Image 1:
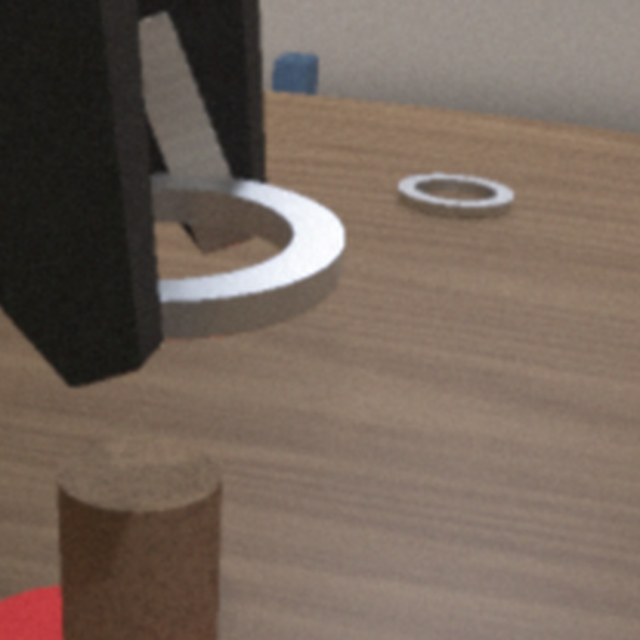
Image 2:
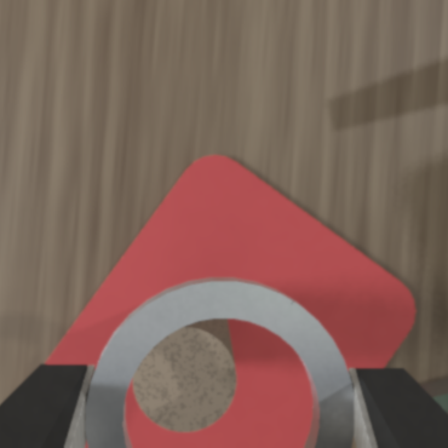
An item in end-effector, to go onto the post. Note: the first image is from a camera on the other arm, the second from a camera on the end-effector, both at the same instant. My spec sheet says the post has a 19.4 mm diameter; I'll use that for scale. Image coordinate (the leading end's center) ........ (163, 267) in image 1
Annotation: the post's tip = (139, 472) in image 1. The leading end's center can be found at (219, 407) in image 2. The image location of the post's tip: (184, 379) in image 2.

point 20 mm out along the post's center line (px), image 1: (139, 312)
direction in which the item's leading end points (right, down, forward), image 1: [0.01, 0.85, 0.52]
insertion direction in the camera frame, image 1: [-0.01, 0.88, 0.47]
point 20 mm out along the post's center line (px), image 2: (180, 418)
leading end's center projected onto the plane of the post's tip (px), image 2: (216, 355)
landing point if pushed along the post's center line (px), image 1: (162, 499)
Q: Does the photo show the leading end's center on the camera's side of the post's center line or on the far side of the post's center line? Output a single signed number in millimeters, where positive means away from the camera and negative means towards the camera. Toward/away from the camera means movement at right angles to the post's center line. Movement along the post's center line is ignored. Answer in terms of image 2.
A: -5
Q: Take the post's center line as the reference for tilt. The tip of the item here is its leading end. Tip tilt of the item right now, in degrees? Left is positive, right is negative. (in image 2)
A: +3°
